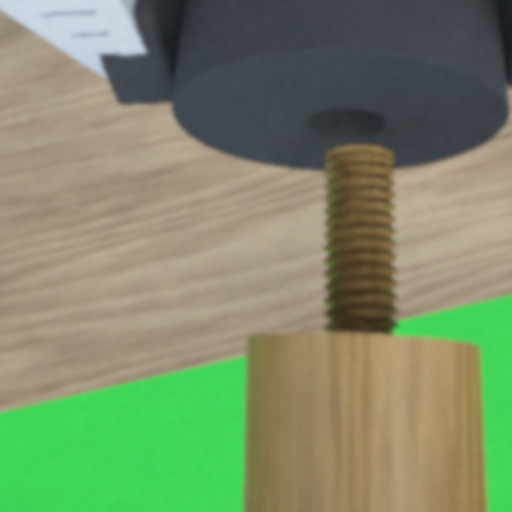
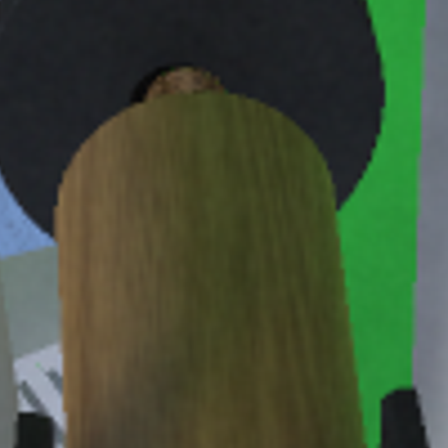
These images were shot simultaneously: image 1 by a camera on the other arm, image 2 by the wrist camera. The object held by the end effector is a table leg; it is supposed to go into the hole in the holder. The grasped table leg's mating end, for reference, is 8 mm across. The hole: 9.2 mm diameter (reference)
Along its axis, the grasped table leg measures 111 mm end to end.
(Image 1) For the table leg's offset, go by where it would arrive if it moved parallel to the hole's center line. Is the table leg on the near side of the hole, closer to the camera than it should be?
No
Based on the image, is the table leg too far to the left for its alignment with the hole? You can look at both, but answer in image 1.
No
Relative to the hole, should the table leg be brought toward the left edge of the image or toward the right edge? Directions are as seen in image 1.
It should be brought toward the left edge.
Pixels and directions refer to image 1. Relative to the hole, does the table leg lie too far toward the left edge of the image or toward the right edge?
It lies too far toward the right edge.
